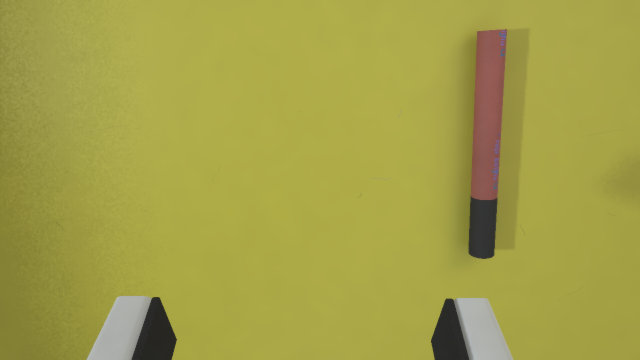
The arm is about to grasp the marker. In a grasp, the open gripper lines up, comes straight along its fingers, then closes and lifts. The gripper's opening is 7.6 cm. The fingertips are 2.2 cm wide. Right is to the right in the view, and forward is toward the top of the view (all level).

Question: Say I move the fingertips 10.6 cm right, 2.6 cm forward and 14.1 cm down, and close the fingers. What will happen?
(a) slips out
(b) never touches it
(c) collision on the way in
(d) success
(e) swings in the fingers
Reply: b
